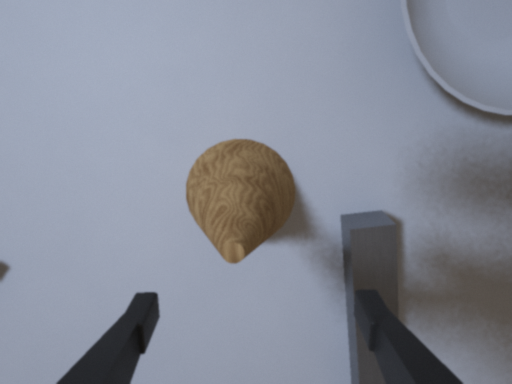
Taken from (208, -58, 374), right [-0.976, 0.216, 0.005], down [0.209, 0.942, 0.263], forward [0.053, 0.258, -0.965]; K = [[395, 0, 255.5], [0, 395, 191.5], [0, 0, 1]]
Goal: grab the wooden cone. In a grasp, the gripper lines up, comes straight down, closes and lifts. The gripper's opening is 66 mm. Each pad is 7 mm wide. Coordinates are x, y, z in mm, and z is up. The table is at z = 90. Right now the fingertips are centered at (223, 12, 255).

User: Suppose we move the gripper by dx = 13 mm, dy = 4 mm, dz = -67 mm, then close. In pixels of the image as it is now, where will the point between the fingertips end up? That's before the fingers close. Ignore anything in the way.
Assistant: (232, 244)

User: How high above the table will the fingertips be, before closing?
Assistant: 98 mm

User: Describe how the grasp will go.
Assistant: It's held firmly, and lifts cleanly.

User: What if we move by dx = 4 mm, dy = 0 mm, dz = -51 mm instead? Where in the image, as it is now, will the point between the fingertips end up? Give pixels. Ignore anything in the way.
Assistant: (248, 246)

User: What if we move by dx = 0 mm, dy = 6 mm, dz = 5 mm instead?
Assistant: (260, 328)

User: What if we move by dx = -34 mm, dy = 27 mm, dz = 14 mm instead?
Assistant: (380, 380)

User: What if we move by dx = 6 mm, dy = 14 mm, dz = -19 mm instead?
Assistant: (248, 313)

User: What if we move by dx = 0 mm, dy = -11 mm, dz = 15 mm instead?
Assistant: (248, 297)

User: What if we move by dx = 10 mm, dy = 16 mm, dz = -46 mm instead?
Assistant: (243, 285)

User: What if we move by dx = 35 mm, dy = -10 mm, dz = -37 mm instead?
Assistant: (170, 252)
